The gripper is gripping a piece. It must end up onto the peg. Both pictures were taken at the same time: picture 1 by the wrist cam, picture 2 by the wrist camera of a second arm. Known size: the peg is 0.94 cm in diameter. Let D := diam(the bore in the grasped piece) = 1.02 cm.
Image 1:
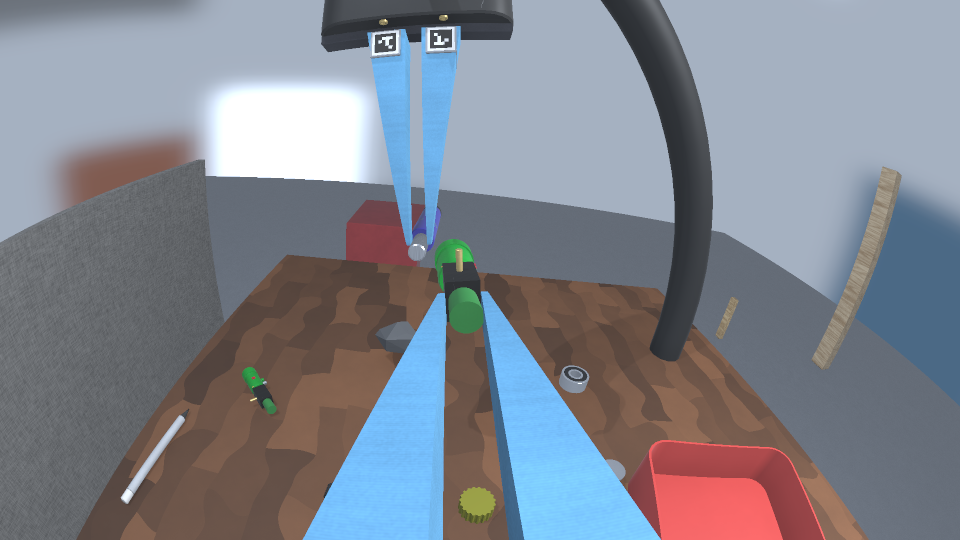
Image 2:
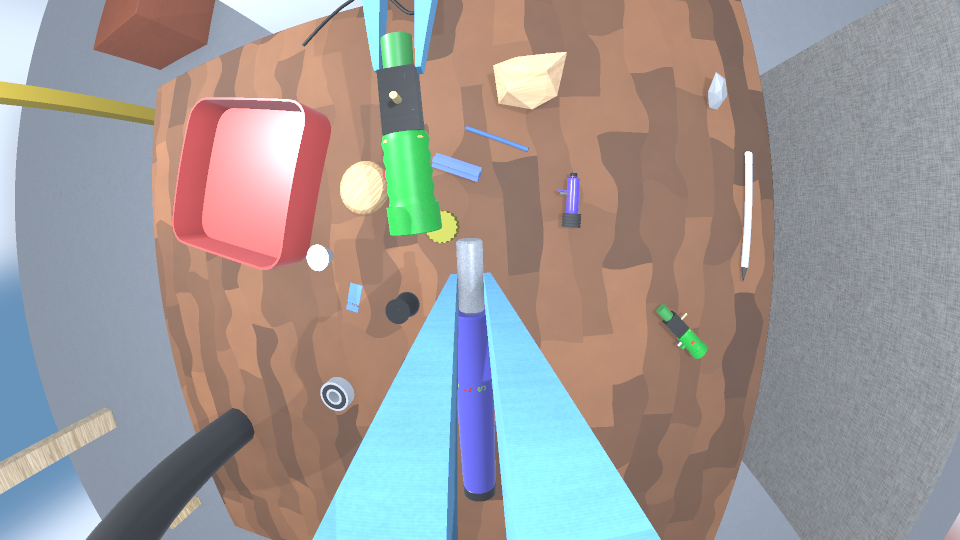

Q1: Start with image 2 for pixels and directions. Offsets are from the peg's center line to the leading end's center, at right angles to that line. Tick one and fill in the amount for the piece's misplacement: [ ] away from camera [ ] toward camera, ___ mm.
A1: Away from camera, 3.3 mm
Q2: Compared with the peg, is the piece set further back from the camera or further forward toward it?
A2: Further back
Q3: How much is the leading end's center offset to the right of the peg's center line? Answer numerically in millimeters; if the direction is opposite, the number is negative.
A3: -18.8
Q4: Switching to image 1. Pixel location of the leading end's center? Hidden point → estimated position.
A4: [453, 257]
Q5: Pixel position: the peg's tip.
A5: [416, 253]
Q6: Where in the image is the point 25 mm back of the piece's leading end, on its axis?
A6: [456, 272]
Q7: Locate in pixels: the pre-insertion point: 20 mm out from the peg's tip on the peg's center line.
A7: [412, 264]
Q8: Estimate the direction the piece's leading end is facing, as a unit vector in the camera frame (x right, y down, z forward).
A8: [-0.13, -0.31, 0.94]
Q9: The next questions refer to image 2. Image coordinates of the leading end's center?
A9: [416, 231]
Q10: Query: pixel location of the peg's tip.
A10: [469, 239]
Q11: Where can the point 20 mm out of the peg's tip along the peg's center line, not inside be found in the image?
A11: [467, 183]
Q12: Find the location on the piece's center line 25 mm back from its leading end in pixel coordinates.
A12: [407, 162]
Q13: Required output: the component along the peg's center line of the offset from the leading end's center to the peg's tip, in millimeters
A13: 3.5
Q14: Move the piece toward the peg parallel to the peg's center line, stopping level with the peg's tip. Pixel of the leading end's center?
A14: [416, 240]
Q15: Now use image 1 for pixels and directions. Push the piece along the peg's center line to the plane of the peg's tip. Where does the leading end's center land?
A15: [453, 255]
